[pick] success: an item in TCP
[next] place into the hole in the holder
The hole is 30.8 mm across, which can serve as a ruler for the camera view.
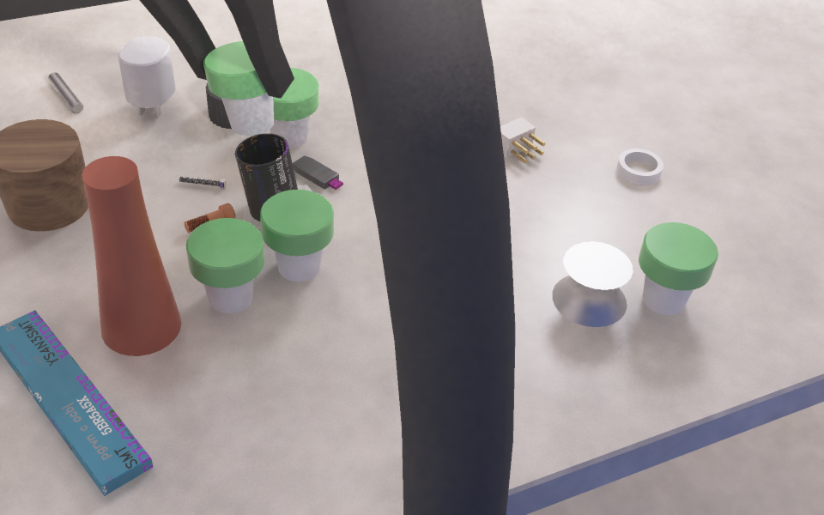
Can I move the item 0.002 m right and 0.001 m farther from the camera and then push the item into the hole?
Not yet. Tilt the item's rear end 3° left and 4° closer to the camera, pivoting on its leading end. Then make that move, and push it straight in.
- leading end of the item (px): (252, 124)
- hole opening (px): (261, 149)
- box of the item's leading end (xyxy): [231, 113, 273, 135]
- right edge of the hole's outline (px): (285, 143)
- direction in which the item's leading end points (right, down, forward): [0.06, 0.78, 0.63]
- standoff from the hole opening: 0.020 m
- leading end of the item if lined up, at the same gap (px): (255, 122)
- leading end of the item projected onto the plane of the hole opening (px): (259, 151)
